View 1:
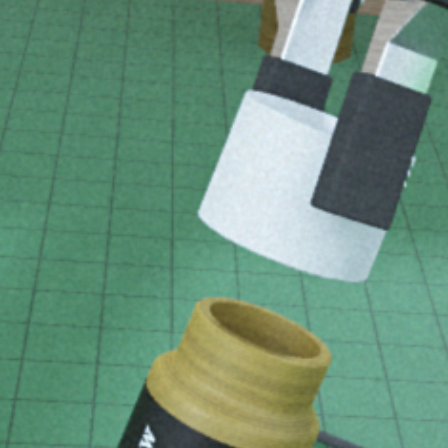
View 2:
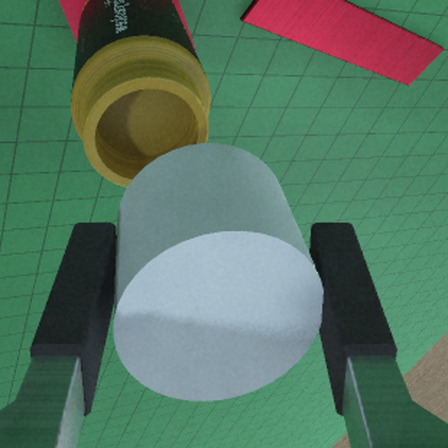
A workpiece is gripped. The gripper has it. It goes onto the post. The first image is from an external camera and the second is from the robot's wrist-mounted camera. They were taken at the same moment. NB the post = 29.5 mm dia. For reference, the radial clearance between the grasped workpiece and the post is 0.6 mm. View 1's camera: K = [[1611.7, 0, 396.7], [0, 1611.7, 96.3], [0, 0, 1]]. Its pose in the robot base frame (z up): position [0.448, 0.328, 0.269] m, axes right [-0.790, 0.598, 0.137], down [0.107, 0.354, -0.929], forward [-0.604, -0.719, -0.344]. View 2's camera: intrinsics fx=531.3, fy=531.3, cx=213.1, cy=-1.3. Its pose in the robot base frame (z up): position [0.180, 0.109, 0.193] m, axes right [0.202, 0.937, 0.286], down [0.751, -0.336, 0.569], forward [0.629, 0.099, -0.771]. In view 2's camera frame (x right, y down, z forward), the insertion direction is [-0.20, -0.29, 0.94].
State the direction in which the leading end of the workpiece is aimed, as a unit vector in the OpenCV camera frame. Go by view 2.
[-0.15, -0.28, 0.95]
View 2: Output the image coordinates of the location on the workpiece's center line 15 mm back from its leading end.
(212, 272)
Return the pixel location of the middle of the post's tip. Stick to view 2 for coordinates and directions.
(147, 135)
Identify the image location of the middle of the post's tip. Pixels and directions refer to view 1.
(265, 329)
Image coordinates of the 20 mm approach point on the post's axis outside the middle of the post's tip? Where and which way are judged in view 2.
(156, 188)
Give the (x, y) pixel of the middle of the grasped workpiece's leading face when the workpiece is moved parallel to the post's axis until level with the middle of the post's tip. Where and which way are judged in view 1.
(242, 338)
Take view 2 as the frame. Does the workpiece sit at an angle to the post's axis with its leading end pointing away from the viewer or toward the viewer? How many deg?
1° away
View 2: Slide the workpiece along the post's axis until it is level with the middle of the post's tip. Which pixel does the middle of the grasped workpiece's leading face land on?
(187, 161)
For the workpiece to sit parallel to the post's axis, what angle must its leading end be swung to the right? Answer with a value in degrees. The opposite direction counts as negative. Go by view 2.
-3
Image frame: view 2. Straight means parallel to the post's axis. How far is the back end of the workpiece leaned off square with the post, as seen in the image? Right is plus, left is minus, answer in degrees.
-3°
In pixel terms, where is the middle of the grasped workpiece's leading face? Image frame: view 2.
(202, 216)
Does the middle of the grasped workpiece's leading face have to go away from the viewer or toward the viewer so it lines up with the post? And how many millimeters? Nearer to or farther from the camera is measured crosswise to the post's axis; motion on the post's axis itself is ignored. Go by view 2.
9 mm toward
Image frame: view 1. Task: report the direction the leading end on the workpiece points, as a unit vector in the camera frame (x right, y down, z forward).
[-0.38, 0.92, 0.07]
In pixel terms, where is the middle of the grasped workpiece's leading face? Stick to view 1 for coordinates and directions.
(282, 245)
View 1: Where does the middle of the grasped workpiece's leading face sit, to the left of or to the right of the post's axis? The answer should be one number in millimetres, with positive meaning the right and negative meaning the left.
-3
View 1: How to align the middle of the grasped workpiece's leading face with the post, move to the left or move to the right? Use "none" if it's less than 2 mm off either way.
Right
